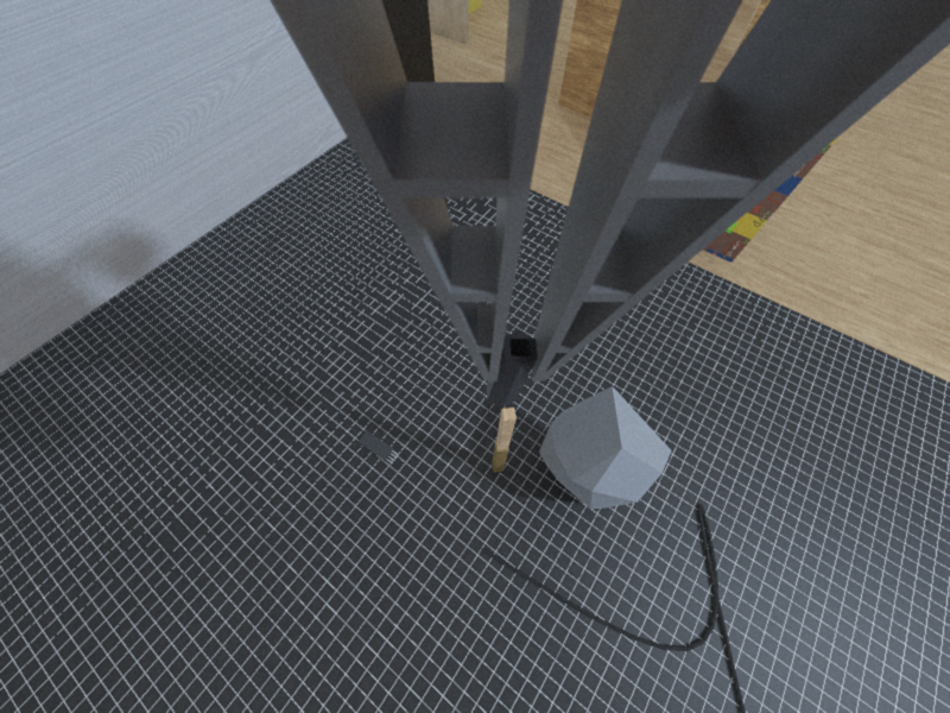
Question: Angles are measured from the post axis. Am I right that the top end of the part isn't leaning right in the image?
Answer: No
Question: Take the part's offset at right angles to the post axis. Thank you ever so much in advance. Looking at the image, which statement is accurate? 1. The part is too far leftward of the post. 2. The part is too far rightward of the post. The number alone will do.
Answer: 1
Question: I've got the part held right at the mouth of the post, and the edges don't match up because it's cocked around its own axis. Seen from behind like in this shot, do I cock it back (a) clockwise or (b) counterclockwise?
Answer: b
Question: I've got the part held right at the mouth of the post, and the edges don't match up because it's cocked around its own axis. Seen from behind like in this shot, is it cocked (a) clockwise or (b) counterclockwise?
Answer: a
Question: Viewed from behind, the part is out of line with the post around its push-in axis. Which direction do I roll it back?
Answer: Counterclockwise
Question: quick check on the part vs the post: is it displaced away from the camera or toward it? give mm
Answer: toward the camera, 2 mm
